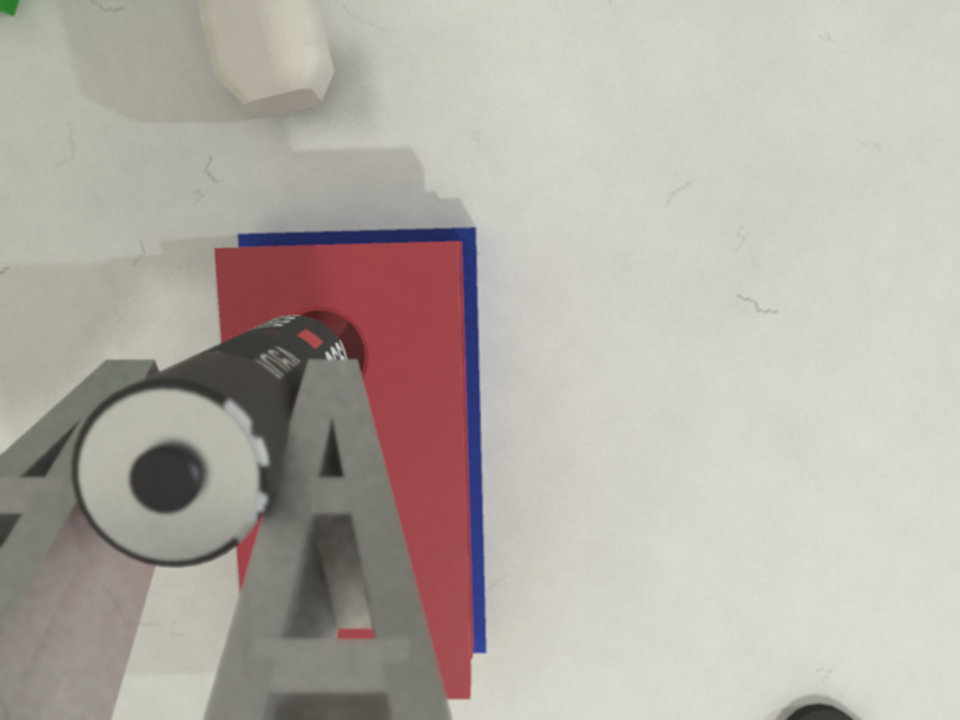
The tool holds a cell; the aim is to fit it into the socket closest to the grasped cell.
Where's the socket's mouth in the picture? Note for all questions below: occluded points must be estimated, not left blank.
(319, 355)
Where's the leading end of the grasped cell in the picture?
(295, 367)
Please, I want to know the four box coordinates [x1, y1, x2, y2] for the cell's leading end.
[241, 315, 348, 419]
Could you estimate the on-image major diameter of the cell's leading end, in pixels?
108
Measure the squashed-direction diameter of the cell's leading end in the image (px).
103
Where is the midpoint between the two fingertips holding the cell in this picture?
(245, 407)
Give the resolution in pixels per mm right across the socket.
5.8
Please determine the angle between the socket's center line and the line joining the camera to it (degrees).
15
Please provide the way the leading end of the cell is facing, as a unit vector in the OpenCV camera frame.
[-0.04, -0.15, 0.99]
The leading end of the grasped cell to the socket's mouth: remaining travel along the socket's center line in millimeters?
Hard to tell from nearly end-on: roughly 22 to 37 mm. A look from the side would help.
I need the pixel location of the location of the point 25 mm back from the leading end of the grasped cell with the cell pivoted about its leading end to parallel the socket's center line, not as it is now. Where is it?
(236, 405)
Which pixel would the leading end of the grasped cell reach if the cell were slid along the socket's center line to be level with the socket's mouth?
(337, 340)
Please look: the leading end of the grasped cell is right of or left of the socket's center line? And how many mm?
3.1 mm right
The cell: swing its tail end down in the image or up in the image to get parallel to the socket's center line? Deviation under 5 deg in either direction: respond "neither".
neither
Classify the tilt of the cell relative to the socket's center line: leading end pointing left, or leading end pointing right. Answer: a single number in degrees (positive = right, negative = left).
-4
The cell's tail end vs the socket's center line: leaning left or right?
Right
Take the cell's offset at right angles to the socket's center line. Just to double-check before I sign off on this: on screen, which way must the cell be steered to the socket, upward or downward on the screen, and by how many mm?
Downward, 2.4 mm
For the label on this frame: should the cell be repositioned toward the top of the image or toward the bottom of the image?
Bottom
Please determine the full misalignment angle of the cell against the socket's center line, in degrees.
4
